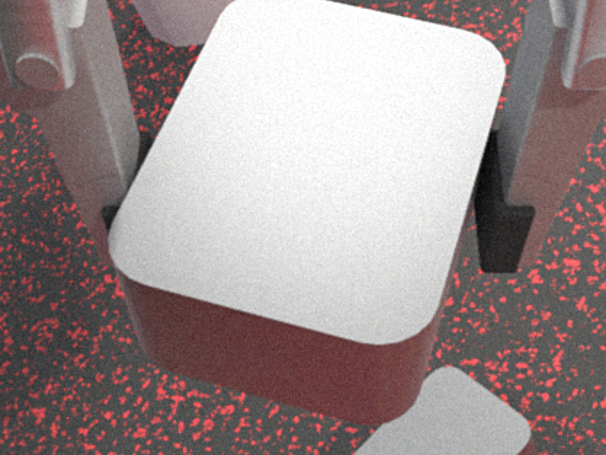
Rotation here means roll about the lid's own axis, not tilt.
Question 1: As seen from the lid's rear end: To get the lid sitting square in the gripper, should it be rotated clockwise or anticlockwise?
anticlockwise

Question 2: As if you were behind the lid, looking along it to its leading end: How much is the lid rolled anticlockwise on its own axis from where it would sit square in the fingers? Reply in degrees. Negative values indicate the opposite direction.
-17.2
